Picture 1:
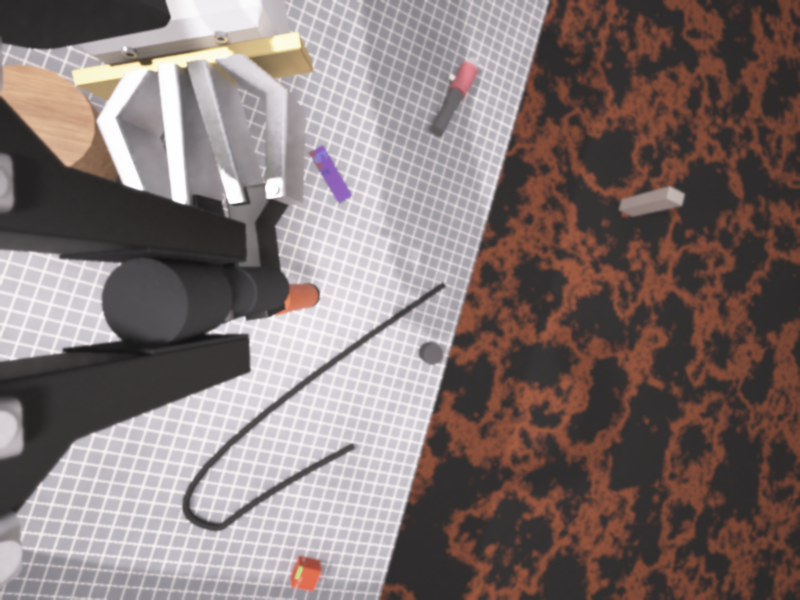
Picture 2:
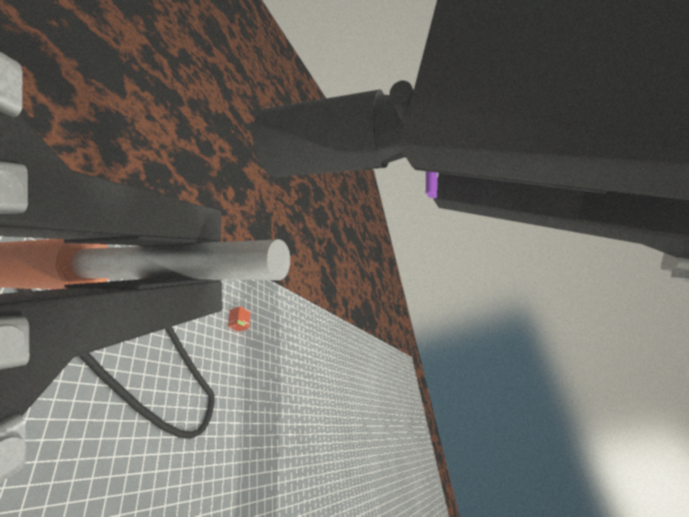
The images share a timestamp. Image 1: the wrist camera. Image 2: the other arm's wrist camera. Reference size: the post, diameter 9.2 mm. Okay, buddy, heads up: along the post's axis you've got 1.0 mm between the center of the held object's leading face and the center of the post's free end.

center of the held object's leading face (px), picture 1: (269, 288)
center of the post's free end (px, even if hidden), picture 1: (199, 309)
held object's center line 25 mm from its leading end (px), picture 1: (231, 292)
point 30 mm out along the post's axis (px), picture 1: (136, 317)
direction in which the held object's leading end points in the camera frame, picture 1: [0.07, -0.07, 1.00]
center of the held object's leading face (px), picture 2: (271, 143)
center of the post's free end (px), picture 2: (279, 259)
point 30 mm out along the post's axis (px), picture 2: (410, 257)
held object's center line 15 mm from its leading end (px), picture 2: (334, 136)
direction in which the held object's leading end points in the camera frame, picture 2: [-0.93, -0.01, 0.36]
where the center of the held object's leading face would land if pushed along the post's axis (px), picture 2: (267, 144)
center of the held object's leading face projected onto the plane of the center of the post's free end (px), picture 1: (270, 288)
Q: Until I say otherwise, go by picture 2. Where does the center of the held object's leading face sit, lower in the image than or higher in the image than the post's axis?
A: higher
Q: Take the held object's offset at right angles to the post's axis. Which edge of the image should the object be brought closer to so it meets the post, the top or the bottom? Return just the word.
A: bottom
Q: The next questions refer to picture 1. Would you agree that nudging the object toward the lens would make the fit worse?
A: Yes
